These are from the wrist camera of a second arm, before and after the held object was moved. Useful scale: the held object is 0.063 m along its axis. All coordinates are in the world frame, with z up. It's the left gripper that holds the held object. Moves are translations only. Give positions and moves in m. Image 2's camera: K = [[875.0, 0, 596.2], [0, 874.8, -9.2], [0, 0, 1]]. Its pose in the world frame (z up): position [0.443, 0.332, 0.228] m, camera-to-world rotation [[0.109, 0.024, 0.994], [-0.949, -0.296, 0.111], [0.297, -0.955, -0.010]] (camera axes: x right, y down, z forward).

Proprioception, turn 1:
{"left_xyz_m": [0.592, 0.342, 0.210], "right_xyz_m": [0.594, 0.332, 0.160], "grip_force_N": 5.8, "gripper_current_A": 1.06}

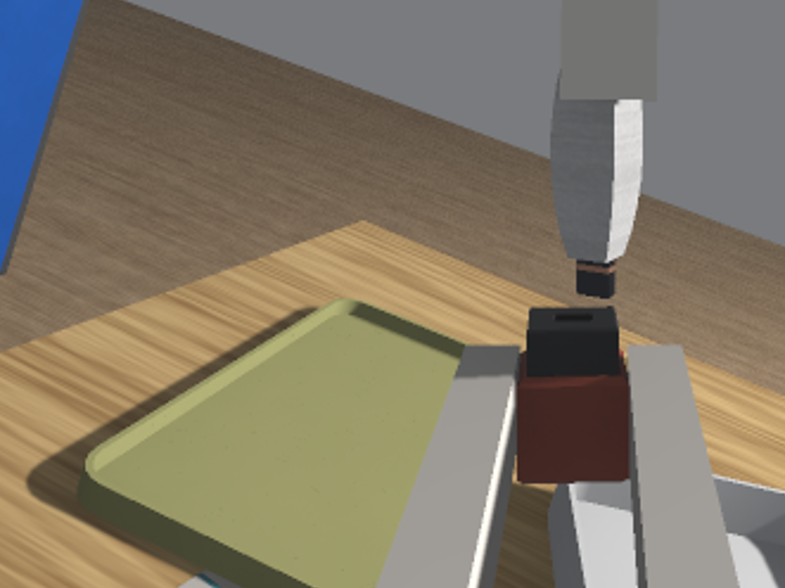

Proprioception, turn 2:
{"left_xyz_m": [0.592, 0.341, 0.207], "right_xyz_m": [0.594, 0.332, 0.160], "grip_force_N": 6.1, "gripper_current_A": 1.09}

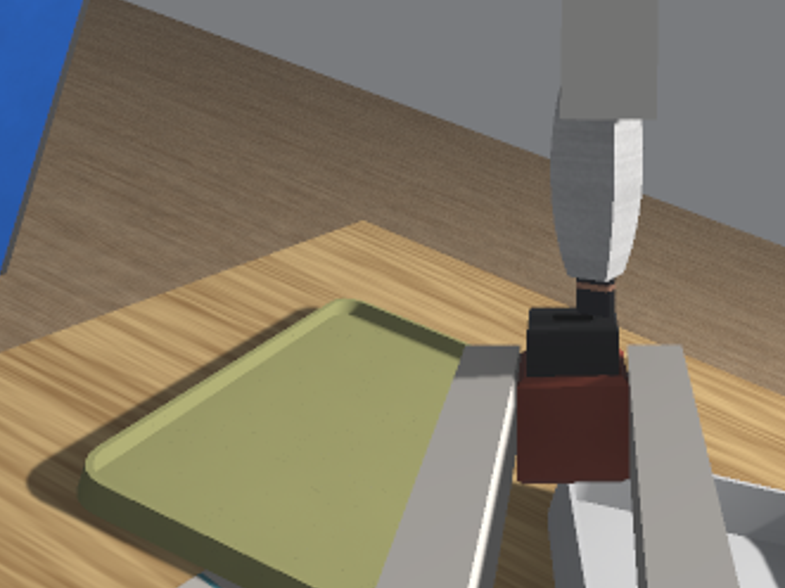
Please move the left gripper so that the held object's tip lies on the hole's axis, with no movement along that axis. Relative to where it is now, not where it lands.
[-0.001, 0.004, -0.001]
